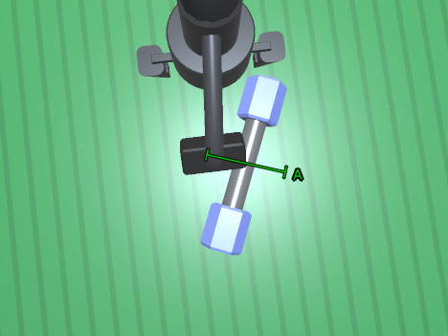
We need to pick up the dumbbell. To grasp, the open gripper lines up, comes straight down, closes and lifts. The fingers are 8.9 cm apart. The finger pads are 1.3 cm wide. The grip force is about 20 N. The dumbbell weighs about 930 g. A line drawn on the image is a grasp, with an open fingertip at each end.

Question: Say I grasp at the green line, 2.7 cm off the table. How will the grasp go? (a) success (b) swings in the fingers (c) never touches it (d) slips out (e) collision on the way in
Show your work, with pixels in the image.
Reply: Open fingertips: [206, 154] and [285, 172]
Way in: clear.
The fingers overlap it by 0.5 cm from their tips.
They meet a corner or a slope.
That's too steep for friction to hold.
Answer: d
